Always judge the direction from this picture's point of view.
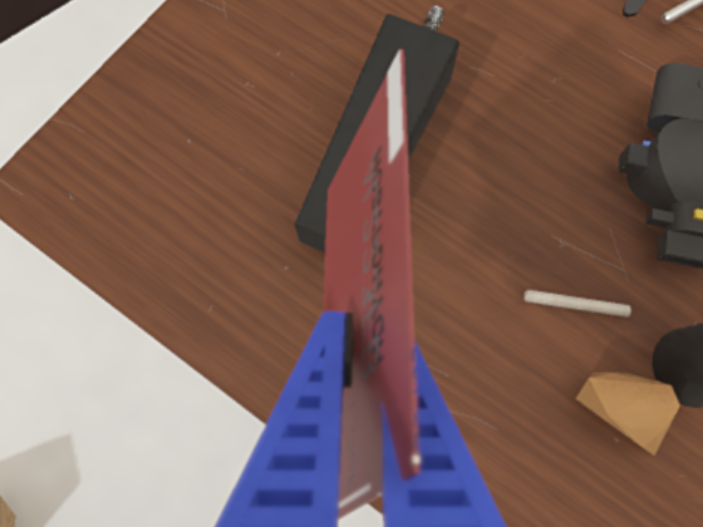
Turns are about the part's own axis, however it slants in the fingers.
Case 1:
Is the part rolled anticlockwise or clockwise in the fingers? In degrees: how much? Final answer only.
clockwise, 18.5°

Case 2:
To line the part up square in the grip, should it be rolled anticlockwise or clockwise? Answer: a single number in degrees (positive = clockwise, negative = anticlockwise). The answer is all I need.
-18.5
